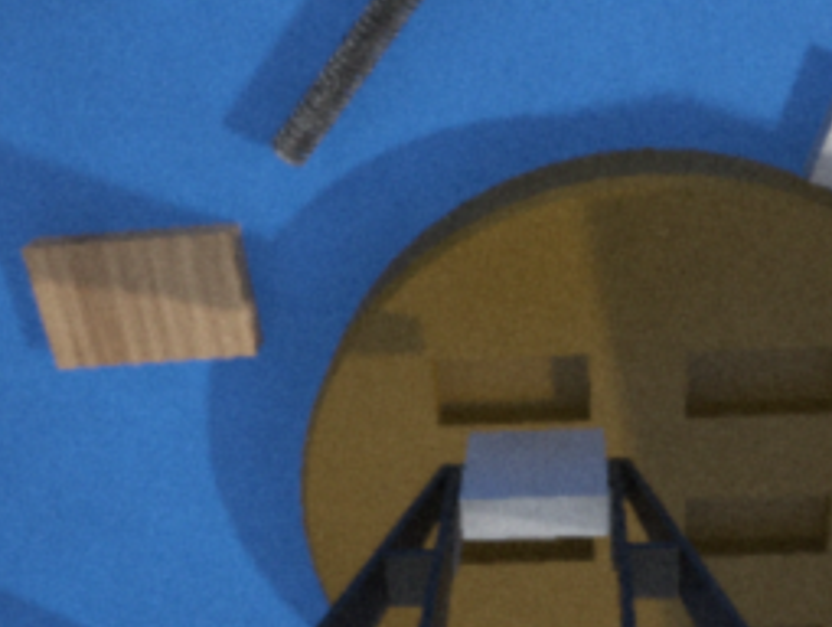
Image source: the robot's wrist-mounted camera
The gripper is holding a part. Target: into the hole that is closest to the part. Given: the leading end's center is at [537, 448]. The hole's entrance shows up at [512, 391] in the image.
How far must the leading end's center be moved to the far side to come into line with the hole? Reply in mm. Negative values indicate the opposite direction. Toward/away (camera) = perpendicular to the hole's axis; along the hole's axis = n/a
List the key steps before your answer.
Leading end at [537, 448], hole at [512, 391]
Gap along the axis ≈ 27.4 mm
Pushed straight in, it lands at [540, 378]
Its miss has a component of 14.7 px to the near side
Scale that way ≈ 4.62 px/mm
Offset = 14.7 / 4.62 = 3.2 mm
Answer: 3.2

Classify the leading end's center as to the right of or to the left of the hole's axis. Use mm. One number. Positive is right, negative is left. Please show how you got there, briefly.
Leading end at [537, 448], hole at [512, 391]
Gap along the axis ≈ 27.4 mm
Pushed straight in, it lands at [540, 378]
Its miss has a component of 27.4 px right
Scale that way ≈ 5.17 px/mm
Offset = 27.4 / 5.17 = 5.3 mm
Answer: 5.3
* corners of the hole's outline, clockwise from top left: [431, 359], [588, 354], [590, 421], [437, 426]
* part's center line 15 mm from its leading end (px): [535, 495]
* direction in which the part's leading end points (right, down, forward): [-0.01, -0.44, 0.90]
